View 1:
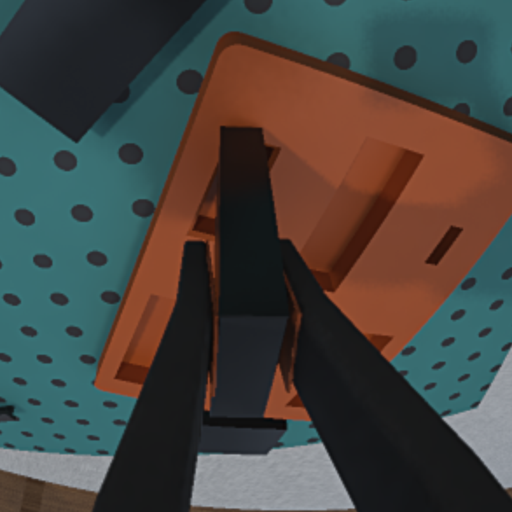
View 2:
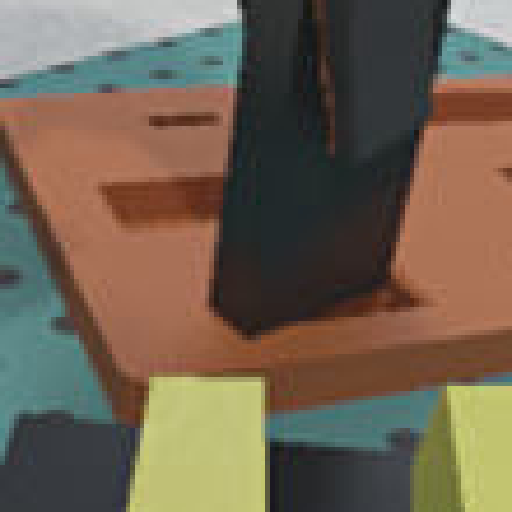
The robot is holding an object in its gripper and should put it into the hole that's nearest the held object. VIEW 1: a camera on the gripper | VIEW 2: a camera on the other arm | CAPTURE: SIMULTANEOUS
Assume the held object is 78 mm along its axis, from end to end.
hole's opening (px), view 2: (327, 295)
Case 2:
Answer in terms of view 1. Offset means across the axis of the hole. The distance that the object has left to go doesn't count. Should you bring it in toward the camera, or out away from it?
Out away from it
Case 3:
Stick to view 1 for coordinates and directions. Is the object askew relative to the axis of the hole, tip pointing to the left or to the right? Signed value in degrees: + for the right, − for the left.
2
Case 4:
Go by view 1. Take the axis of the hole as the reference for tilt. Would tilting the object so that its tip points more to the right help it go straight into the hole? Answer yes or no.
no
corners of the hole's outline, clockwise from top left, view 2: (225, 288), (394, 268), (426, 302), (251, 325)
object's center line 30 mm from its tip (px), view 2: (323, 177)
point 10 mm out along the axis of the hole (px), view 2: (334, 256)
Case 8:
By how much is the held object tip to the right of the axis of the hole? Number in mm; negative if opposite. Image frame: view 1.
3
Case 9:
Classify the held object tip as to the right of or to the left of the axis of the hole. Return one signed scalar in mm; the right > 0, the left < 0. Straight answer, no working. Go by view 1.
3
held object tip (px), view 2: (300, 297)
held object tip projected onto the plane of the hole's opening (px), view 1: (237, 178)
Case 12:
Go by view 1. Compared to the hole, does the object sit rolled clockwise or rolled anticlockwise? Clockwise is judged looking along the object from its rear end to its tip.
anticlockwise
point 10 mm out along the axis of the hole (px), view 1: (233, 212)
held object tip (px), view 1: (237, 179)
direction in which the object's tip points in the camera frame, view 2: [-0.11, 0.82, 0.57]
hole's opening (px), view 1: (231, 194)
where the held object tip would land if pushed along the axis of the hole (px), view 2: (300, 300)
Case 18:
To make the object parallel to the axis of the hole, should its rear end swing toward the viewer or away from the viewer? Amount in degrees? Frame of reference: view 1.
away, 1°
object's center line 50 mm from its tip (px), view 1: (241, 285)
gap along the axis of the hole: 1 mm
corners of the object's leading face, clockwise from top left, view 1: (219, 125), (262, 126), (252, 226), (214, 225)
